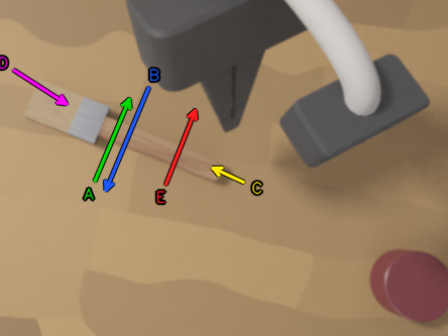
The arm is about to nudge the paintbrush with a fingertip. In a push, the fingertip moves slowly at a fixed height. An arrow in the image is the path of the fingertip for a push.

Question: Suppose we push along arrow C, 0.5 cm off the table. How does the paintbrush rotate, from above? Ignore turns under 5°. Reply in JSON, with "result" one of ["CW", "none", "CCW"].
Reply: {"result": "none"}
